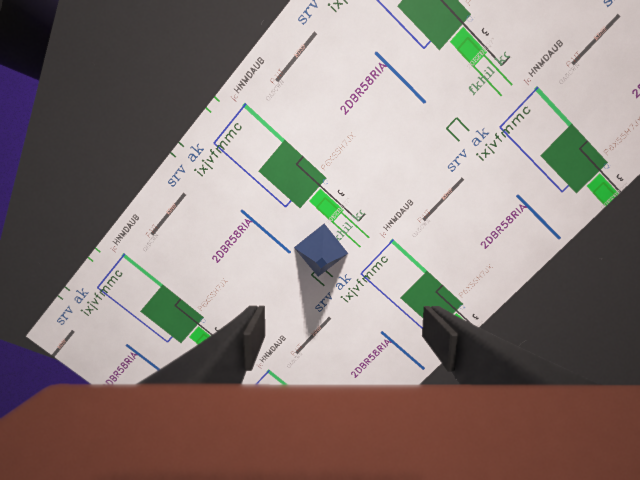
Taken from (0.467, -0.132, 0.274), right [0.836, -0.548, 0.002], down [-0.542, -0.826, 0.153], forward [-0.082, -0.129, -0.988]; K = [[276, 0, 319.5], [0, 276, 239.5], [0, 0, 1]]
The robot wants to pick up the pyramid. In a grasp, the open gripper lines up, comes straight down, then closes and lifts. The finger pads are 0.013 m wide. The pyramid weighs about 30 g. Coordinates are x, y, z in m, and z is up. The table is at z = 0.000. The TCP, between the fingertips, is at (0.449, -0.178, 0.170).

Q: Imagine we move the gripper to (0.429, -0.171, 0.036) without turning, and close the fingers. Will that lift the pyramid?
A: Yes.
